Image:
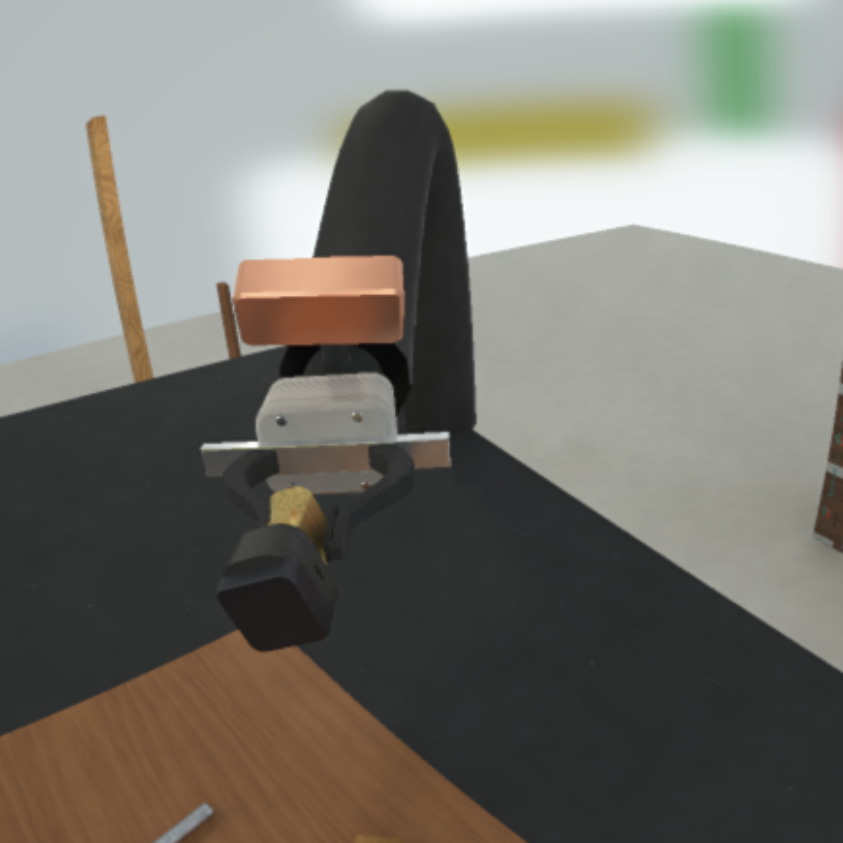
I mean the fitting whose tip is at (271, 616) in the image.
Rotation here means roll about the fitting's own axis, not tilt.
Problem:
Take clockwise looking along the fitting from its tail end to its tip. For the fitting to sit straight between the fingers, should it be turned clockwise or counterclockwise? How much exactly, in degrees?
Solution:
19° counterclockwise
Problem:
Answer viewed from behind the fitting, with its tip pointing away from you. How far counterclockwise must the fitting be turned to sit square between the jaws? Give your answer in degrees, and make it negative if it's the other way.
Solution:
+19
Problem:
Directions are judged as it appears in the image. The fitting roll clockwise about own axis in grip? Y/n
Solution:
No
